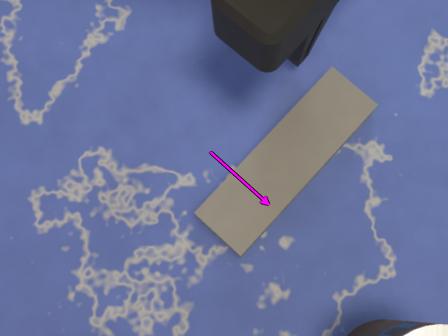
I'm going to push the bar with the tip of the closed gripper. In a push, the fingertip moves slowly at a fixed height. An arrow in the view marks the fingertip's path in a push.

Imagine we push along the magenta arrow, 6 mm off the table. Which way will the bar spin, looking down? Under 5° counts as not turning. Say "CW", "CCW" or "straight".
CCW
